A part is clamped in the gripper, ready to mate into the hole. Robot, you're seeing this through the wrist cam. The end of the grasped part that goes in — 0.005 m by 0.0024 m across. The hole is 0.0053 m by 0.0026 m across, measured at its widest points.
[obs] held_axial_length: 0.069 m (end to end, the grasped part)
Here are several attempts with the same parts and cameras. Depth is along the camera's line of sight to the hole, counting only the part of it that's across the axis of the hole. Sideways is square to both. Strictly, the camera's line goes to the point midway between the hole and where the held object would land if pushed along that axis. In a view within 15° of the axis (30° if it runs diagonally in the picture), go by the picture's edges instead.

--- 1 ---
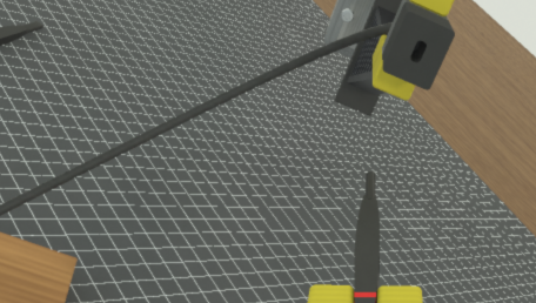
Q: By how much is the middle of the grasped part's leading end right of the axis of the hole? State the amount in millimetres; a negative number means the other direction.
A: -14
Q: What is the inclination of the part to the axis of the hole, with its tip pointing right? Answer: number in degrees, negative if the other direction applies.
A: 1
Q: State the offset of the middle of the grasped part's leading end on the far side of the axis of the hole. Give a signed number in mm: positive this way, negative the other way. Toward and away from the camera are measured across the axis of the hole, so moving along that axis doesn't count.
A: 30
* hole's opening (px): [418, 51]
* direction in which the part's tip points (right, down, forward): [0.01, -0.48, 0.88]

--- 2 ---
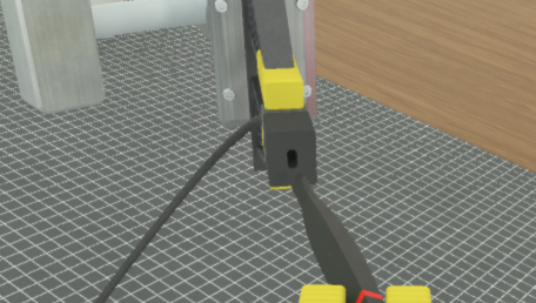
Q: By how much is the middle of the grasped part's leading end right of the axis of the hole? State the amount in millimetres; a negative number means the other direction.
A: 0
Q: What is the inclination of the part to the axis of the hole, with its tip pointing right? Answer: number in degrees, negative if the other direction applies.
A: -6
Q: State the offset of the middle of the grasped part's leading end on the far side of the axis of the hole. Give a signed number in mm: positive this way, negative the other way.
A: 1
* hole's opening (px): [292, 159]
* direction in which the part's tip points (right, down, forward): [-0.29, -0.47, 0.83]

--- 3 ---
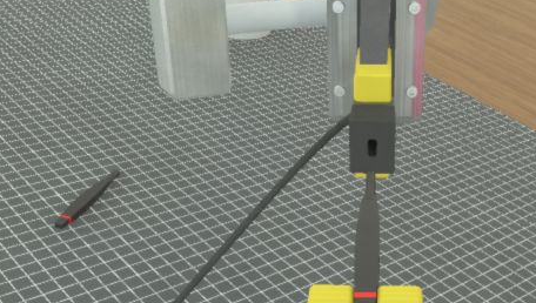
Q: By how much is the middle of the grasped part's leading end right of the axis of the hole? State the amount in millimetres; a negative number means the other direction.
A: 0
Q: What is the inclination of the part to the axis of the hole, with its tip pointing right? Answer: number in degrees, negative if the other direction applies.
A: 0
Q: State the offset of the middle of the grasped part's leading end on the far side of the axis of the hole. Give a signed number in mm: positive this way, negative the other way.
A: 0
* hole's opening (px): [372, 147]
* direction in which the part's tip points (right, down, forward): [0.01, -0.48, 0.88]

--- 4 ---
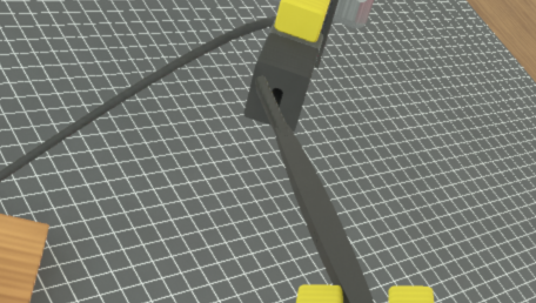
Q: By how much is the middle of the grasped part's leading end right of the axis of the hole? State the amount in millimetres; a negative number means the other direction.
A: -4
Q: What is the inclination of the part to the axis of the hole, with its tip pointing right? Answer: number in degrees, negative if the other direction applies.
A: -33
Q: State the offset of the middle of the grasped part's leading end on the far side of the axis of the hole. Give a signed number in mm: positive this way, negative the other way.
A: -7
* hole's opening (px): [276, 97]
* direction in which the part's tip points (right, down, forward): [-0.39, -0.82, 0.43]

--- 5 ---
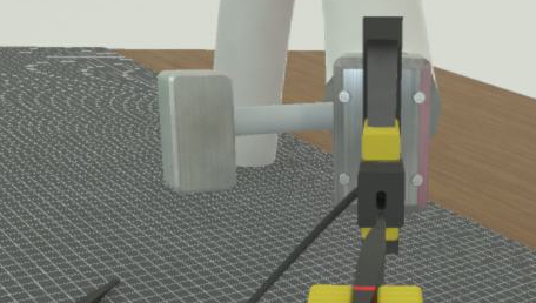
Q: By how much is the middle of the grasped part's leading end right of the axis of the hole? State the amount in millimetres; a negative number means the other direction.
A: 0
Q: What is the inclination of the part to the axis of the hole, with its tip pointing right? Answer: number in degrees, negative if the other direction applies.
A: 3
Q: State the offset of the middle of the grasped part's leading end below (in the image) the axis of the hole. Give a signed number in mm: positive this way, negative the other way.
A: 3
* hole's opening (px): [381, 200]
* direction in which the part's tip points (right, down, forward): [0.06, -0.30, 0.95]

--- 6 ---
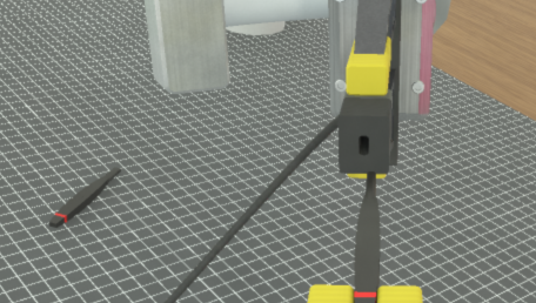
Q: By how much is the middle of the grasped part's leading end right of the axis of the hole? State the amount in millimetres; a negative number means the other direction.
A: 3
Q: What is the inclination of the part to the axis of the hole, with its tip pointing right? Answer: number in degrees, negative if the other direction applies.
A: -2
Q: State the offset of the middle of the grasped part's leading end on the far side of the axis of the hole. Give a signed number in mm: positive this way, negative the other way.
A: 8
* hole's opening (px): [363, 145]
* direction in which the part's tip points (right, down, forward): [0.01, -0.48, 0.88]

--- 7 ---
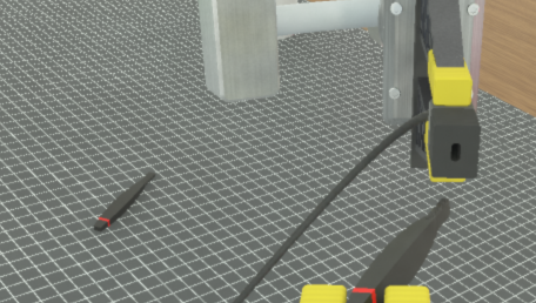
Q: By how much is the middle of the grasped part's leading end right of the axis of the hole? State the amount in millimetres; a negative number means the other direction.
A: -5
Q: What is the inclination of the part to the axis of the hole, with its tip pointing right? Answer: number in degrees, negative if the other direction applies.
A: 16
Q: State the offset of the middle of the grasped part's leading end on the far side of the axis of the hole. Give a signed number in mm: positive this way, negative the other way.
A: 5
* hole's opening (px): [455, 152]
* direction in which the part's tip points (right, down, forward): [0.32, -0.36, 0.88]
